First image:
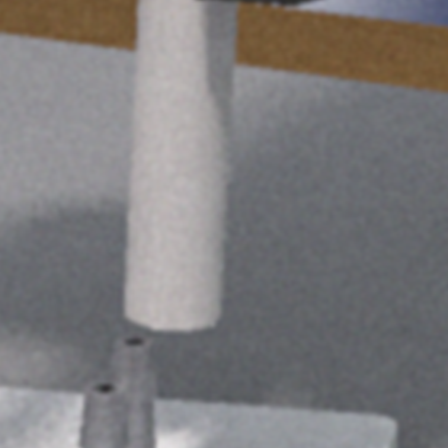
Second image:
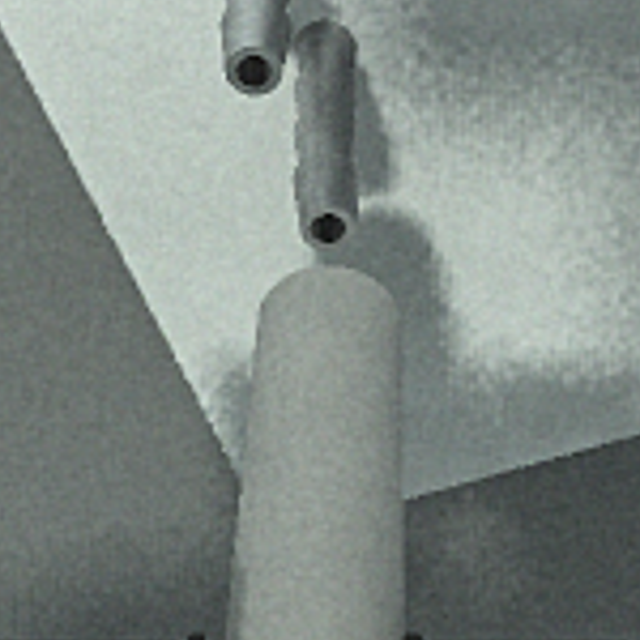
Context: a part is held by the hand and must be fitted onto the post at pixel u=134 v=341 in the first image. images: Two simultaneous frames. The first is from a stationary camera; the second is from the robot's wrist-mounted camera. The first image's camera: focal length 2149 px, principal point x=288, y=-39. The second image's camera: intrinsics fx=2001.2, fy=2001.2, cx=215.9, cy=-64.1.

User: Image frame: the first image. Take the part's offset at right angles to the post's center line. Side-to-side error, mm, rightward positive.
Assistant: 4 mm
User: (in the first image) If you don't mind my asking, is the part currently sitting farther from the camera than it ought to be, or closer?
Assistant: farther
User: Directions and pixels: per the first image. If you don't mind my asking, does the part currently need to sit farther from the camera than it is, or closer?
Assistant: closer
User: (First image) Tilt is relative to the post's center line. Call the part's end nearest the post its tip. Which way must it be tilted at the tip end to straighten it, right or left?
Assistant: right
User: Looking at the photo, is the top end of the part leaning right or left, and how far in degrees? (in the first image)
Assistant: Right, 2°
